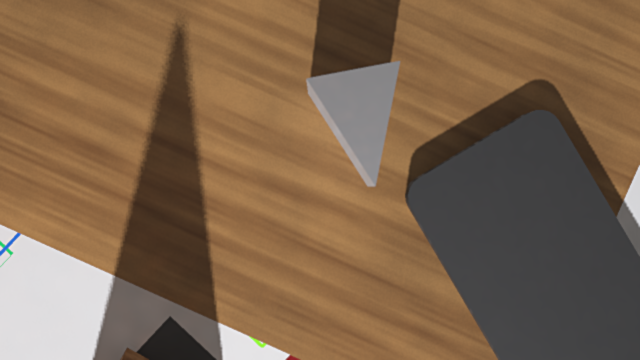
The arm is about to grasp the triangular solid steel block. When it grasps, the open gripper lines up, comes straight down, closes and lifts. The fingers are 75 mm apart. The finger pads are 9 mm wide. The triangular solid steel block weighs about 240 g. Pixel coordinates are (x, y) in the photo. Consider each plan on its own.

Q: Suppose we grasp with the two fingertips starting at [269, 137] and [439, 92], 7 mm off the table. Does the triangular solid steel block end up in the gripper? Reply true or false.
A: true

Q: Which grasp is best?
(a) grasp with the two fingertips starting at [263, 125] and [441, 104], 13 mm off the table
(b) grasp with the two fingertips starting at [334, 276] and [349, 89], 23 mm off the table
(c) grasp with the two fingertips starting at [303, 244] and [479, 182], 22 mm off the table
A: (a)

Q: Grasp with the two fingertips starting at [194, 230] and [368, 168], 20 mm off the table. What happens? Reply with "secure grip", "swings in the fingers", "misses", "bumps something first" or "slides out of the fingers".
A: bumps something first
